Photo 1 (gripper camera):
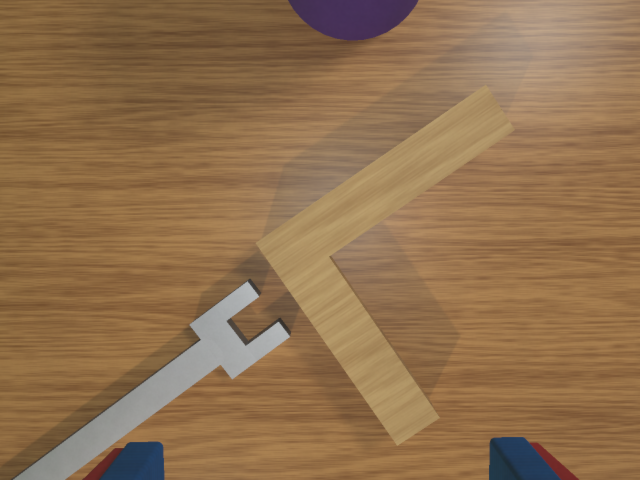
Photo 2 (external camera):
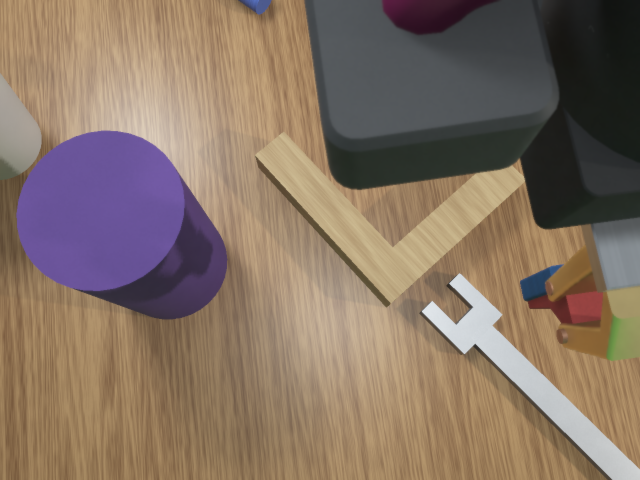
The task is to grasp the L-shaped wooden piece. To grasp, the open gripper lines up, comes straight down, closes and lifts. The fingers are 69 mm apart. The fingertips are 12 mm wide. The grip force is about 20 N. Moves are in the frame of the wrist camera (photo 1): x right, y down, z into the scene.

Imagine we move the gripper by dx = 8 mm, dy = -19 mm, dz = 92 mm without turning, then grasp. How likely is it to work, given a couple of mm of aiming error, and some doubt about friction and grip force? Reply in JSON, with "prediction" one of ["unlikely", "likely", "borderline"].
{"prediction": "unlikely"}

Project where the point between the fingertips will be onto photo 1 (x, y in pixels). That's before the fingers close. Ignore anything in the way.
[344, 315]
